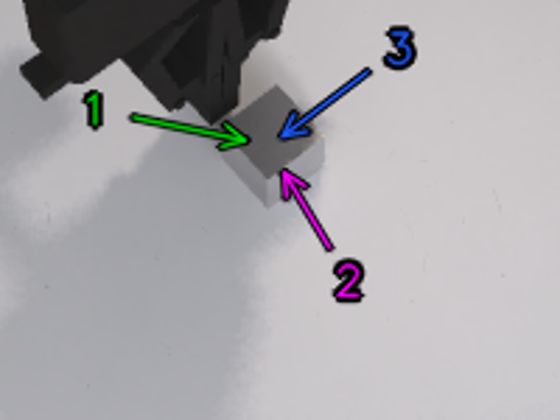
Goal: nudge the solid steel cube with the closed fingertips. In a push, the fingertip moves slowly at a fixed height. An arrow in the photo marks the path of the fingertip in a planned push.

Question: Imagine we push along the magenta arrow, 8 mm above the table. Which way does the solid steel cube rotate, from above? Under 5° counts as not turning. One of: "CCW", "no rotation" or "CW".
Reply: no rotation
